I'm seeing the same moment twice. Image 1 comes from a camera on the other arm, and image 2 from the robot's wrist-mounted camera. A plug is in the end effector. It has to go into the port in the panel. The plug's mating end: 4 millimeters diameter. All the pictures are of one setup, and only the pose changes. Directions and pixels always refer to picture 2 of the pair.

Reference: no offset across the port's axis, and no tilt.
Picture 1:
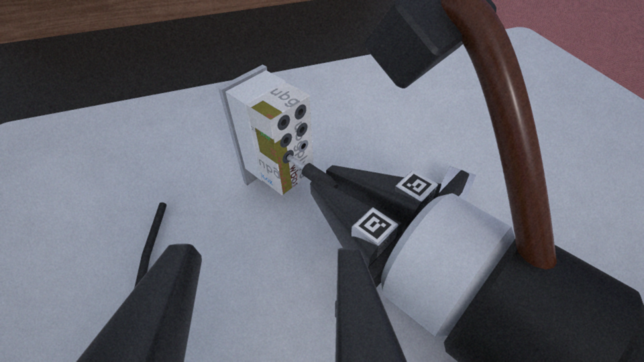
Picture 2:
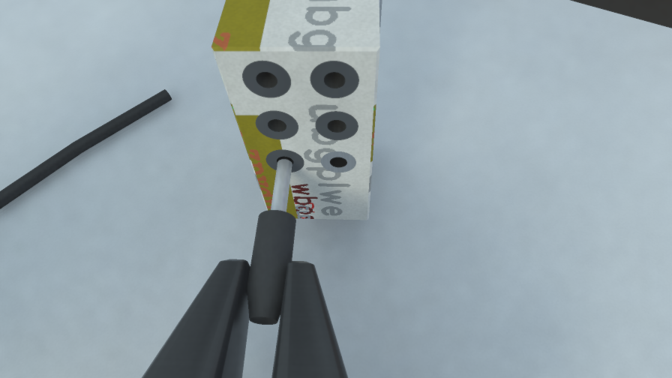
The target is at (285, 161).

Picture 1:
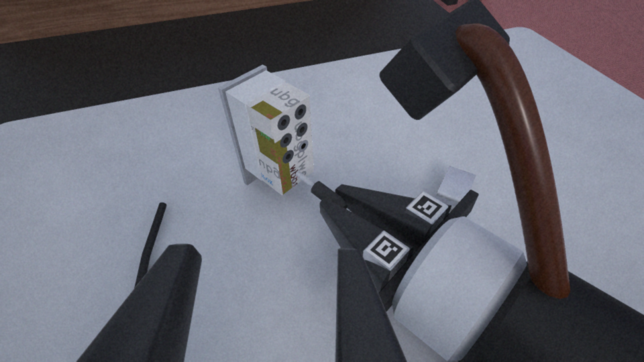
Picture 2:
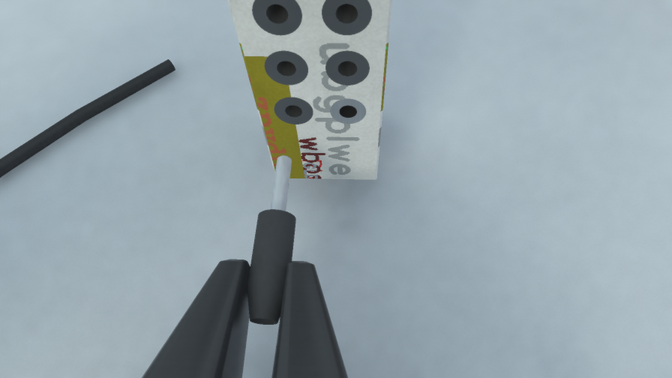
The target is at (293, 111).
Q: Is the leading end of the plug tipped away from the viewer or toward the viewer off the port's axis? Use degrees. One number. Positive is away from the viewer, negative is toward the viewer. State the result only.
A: -3

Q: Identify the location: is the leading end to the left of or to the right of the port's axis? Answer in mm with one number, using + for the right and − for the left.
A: -0.7

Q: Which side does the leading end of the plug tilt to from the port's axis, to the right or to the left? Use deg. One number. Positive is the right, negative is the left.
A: 0
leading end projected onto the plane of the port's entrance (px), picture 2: (288, 128)
